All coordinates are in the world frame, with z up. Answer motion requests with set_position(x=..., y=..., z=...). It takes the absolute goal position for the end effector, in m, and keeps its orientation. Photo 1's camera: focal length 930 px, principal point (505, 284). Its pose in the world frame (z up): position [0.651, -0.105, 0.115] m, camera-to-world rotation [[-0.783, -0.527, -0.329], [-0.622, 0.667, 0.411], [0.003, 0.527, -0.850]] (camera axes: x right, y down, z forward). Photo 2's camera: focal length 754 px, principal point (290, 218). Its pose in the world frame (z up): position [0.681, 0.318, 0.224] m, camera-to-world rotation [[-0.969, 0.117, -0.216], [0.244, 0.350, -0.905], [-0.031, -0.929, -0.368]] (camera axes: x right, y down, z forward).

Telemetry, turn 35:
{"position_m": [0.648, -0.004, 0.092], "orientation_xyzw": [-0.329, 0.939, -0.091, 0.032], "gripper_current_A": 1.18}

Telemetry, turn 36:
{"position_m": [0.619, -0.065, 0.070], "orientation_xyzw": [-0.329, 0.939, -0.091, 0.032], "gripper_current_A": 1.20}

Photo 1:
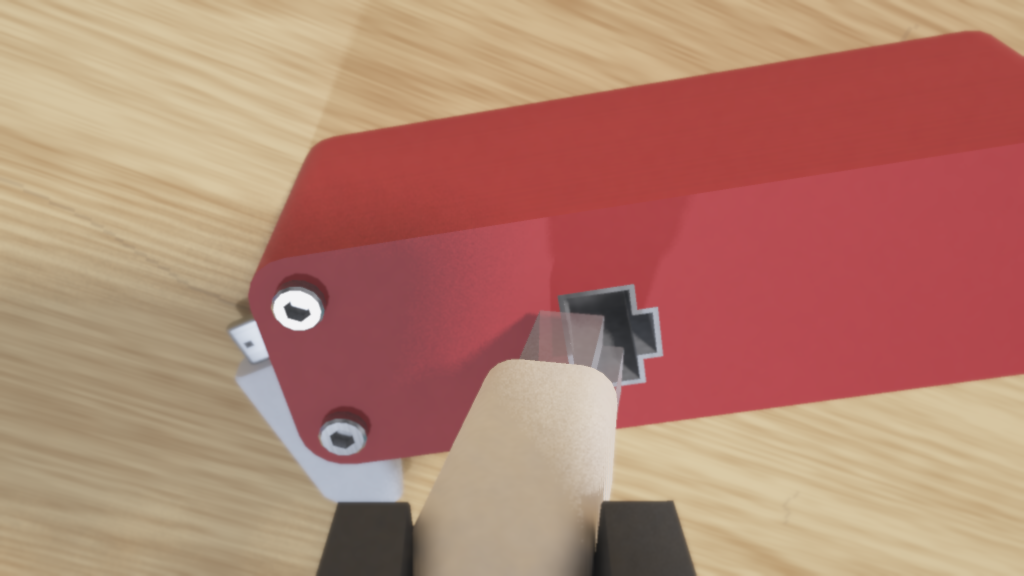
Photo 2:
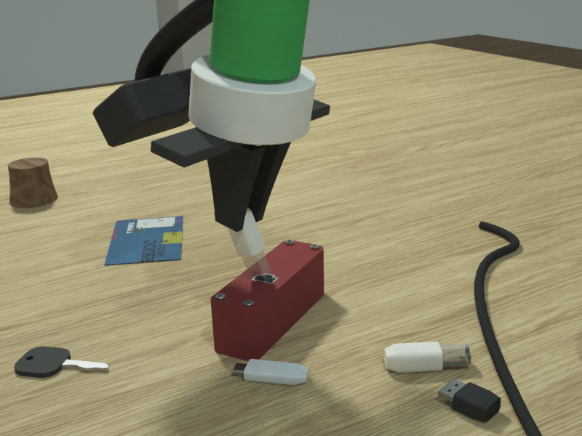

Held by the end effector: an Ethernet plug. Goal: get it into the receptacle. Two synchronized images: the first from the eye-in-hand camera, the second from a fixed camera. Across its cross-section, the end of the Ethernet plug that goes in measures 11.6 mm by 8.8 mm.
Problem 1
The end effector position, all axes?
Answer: [0.619, -0.065, 0.070]
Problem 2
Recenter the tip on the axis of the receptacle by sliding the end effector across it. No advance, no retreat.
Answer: set_position(x=0.616, y=-0.067, z=0.070)
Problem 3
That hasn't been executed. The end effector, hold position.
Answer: set_position(x=0.619, y=-0.065, z=0.070)
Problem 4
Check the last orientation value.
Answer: [-0.329, 0.939, -0.091, 0.032]
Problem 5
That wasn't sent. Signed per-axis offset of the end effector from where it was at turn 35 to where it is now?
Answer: [-0.029, -0.061, -0.022]
